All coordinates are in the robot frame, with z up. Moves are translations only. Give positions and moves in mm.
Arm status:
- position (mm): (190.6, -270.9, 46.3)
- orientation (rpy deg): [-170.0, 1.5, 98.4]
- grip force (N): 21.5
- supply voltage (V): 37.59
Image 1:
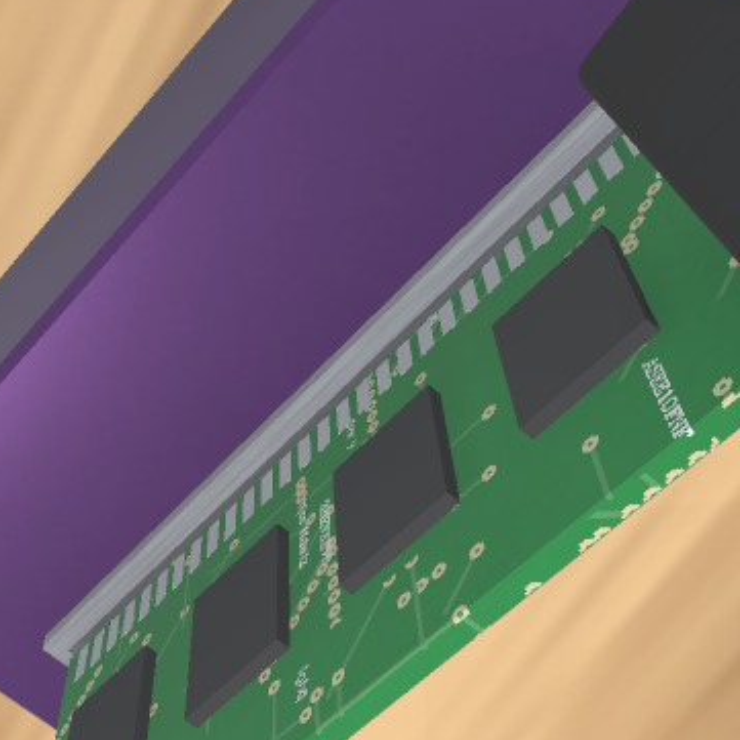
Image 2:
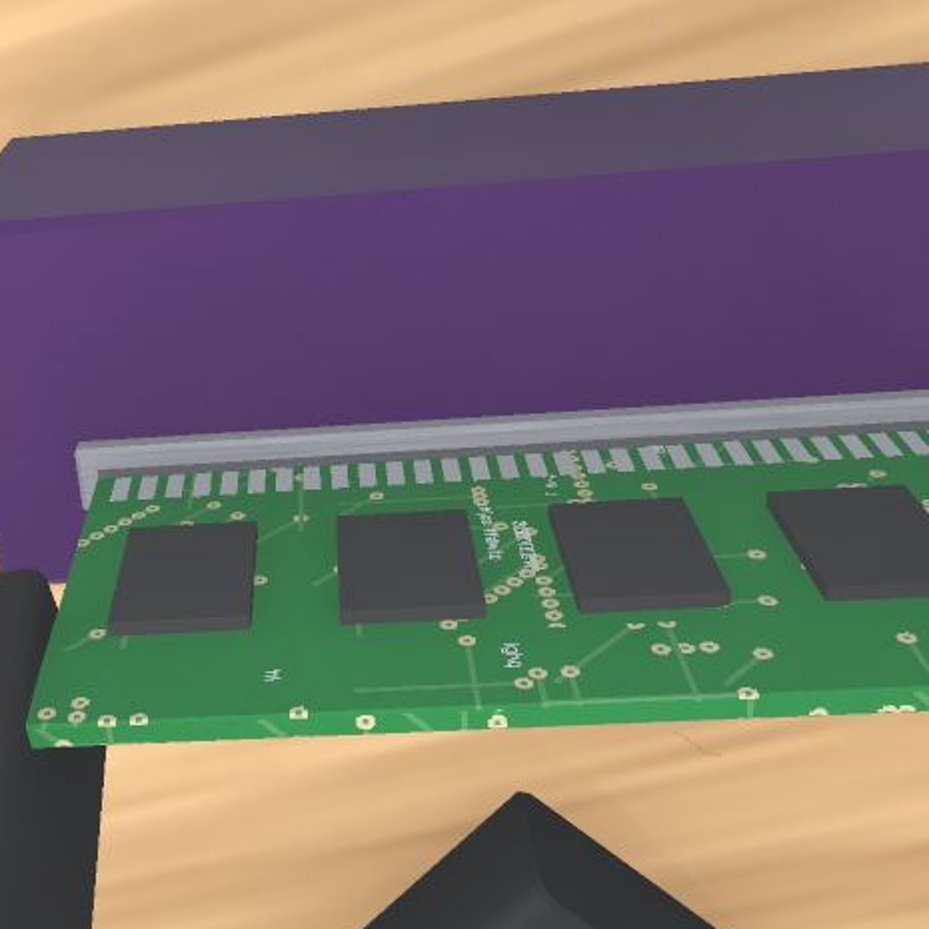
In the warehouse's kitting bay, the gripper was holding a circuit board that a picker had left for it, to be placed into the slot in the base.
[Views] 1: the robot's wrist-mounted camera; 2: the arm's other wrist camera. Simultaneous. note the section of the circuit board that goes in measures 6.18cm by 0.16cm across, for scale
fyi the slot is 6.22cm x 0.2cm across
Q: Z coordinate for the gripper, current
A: 46.3 mm
